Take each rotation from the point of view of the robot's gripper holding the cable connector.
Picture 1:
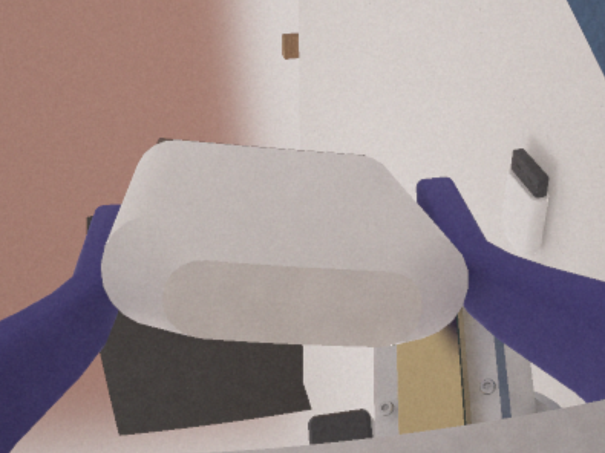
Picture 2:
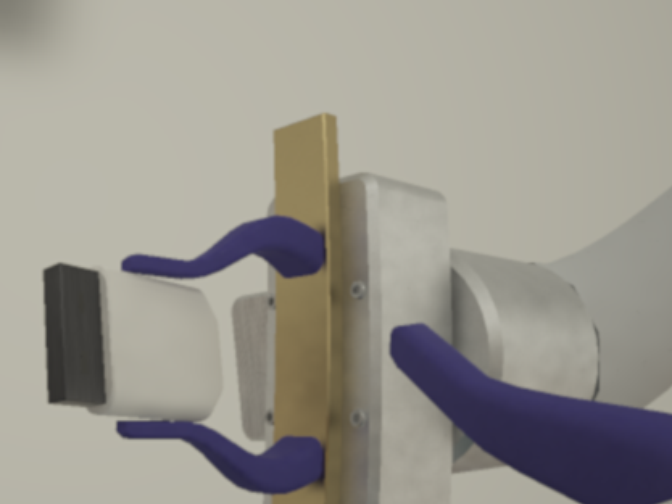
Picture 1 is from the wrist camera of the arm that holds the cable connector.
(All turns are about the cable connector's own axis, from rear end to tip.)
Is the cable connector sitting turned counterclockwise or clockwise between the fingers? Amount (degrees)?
Clockwise, 10 degrees
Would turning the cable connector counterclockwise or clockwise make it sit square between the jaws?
Counterclockwise
